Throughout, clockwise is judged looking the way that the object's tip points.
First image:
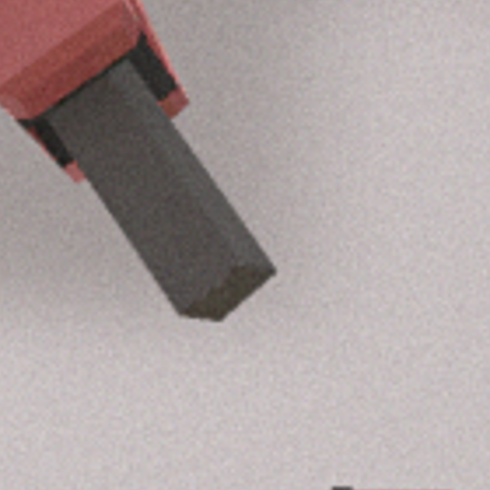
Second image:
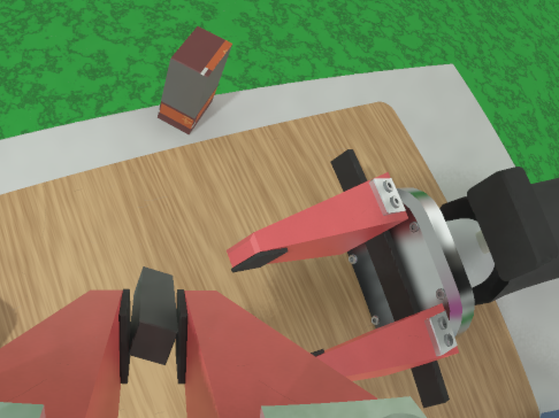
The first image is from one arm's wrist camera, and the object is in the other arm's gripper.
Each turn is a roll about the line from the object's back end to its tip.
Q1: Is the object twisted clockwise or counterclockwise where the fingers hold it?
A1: Clockwise

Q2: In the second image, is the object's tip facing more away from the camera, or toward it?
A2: Away

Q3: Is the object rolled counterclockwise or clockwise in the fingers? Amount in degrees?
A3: Clockwise, 18 deg
